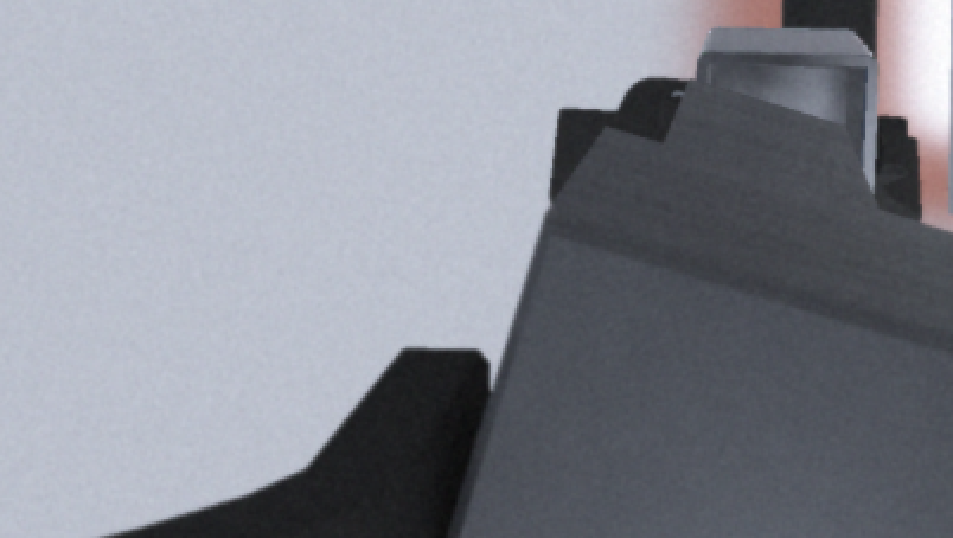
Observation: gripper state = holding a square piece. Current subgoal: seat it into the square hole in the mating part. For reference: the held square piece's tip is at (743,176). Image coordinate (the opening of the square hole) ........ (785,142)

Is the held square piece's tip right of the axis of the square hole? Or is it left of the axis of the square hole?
left

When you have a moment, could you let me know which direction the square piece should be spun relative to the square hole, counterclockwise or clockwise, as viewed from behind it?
Counterclockwise

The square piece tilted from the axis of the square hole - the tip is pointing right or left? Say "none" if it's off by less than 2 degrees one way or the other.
none

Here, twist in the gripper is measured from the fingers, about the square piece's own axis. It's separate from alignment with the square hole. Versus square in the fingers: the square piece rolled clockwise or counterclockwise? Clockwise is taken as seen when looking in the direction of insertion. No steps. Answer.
clockwise

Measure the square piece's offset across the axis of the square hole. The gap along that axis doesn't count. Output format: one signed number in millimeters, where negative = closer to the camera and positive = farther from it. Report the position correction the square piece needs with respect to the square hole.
2.3

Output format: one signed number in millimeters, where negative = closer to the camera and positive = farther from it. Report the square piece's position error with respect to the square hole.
-2.3

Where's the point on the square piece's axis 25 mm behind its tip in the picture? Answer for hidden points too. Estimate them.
(740,230)

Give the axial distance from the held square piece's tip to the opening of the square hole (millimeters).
29.0

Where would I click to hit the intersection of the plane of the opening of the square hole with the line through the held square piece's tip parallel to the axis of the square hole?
(745,133)

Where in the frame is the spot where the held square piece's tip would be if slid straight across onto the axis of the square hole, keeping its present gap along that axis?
(791,187)

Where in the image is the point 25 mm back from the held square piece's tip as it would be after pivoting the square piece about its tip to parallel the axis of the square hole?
(740,230)
